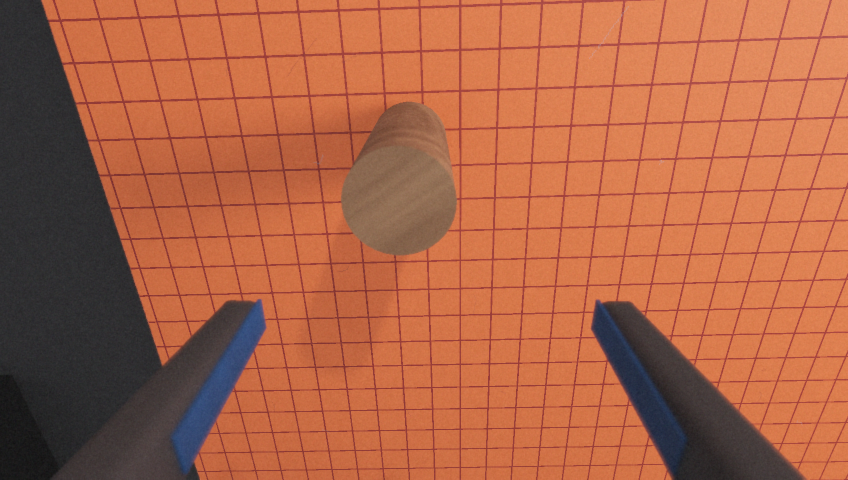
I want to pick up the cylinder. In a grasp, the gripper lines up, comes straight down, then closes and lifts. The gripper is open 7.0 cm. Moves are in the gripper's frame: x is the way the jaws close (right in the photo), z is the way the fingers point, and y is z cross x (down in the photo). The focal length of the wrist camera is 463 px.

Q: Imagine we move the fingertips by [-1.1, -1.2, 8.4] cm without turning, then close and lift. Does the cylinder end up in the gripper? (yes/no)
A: yes
